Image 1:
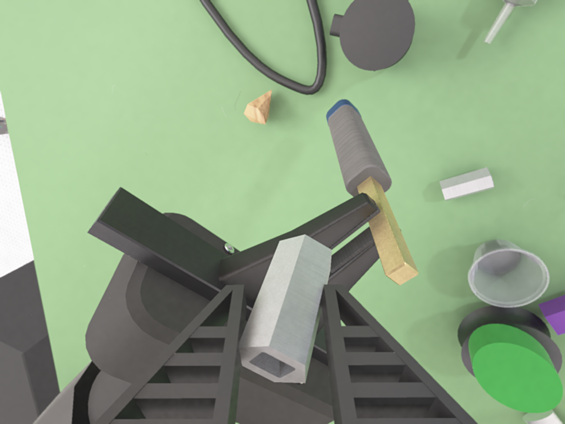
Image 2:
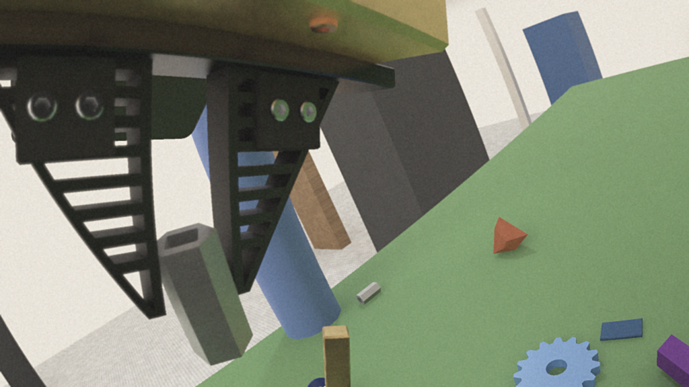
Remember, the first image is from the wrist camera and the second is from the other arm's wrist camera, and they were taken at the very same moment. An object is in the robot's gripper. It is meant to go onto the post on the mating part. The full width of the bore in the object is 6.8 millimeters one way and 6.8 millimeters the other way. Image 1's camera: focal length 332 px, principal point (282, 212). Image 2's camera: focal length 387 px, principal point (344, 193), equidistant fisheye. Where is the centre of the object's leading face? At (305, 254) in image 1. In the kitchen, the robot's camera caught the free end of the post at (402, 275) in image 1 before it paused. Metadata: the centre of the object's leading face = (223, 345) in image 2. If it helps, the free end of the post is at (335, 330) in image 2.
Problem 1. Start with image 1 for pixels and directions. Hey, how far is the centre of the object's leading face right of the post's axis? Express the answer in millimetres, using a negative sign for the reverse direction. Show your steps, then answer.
Leading end at (305, 254), post at (402, 275)
Gap along the axis ≈ 1.9 mm
Pushed straight on, it lands at (305, 248)
Its miss has a component of 88.5 px left
Scale that way ≈ 4.09 px/mm
Offset = 88.5 / 4.09 = 21.6 mm
=> -21.6

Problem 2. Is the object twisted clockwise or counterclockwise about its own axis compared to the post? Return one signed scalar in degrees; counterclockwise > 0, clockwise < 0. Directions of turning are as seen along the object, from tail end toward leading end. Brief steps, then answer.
Across its leading end, its midline runs from (281, 240) to (329, 268)
Matched to the post, that would run from (285, 237) to (324, 270)
So it's rolled about 14° counterclockwise
=> +14

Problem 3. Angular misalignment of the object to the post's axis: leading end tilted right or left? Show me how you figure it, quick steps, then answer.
Leading end at (305, 254)
20 mm back along its center line: (282, 331)
If it were straight, that would be at (311, 331)
The difference has a component of 29.1 px left
At about 5.16 px/mm, that's 29.1 / 5.16 = 5.6 mm
Its tail end leans asin(5.6 / 20) = 16° that way, so its leading end points right
=> Right

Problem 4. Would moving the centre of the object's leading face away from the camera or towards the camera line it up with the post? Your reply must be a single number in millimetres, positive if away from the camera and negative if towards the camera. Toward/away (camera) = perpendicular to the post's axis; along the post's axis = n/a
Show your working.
Image 1: leading end at (305, 254), post at (402, 275)
Image 2: leading end at (223, 345), post at (335, 330)
Let g be the gap along the axis, d the offset away from image 1's camera, and s the offset to the right in image 1
s ≈ -21.6 mm
In image 1 it looks -10.6 mm out along the axis: 0.78 g + 0.61 d + 0.09 s = -10.6
In image 2 it looks -3.3 mm out along the axis: 0.9 g - 0.21 d + 0.39 s = -3.3
Solving: g = 1.8 mm, d = -16.5 mm
=> +16.5
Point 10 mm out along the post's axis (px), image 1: (414, 308)
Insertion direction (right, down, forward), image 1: [0.00, -0.61, 0.79]
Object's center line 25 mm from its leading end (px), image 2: (184, 246)
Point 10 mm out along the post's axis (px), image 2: (334, 292)
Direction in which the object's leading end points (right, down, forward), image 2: [0.16, 0.92, 0.34]
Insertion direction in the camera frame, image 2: [0.02, 0.99, 0.11]
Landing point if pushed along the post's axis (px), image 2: (225, 352)

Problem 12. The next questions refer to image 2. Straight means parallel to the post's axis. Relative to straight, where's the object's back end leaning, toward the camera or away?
It's leaning toward the camera.
